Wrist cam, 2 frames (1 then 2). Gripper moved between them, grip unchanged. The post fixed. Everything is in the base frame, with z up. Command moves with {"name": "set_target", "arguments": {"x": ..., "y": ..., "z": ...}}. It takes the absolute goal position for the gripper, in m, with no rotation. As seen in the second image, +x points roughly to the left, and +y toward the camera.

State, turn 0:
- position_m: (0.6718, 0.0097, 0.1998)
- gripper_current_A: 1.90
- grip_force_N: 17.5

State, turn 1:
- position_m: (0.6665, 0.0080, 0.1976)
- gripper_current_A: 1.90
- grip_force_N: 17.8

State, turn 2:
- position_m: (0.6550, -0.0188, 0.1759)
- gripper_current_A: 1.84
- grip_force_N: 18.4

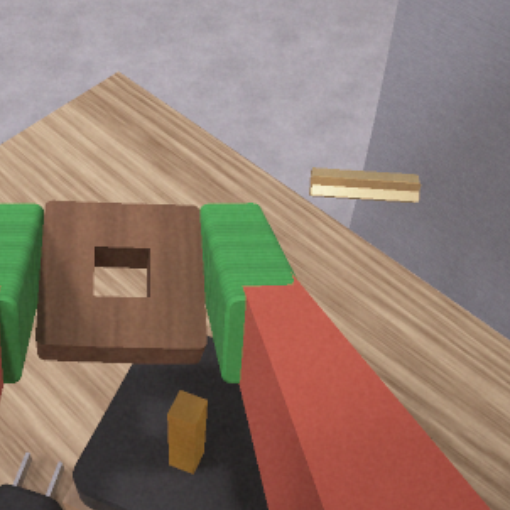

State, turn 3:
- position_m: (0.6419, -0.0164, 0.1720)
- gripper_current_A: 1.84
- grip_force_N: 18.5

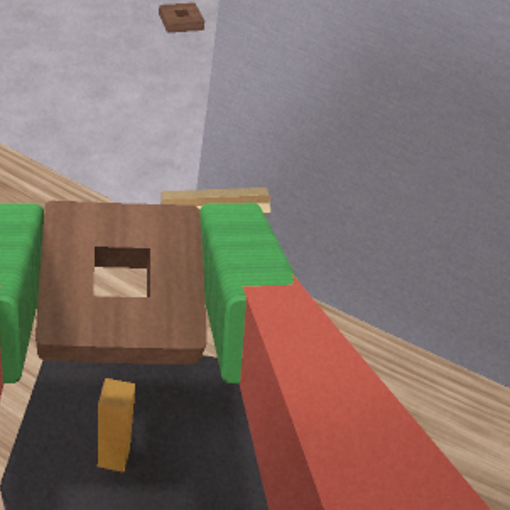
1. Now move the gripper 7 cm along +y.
{"name": "set_target", "arguments": {"x": 0.6419, "y": 0.0536, "z": 0.1720}}

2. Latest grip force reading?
18.5 N

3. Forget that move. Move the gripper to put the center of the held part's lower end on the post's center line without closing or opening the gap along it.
{"name": "set_target", "arguments": {"x": 0.6415, "y": -0.0165, "z": 0.1720}}
